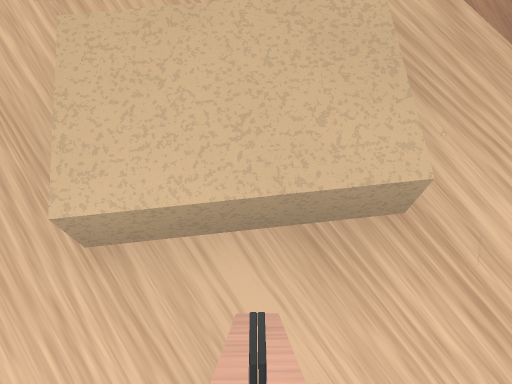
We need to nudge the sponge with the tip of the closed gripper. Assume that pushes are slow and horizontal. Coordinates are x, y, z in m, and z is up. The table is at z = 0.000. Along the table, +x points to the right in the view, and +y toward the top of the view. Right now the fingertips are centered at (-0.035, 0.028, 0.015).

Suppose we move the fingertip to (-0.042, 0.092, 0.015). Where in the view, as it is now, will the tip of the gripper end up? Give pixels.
(233, 105)

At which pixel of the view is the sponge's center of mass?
(234, 116)

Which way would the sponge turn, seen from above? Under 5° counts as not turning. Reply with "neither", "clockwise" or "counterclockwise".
neither

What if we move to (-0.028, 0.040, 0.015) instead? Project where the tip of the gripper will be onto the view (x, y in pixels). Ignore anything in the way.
(285, 276)

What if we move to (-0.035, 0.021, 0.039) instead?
(258, 344)
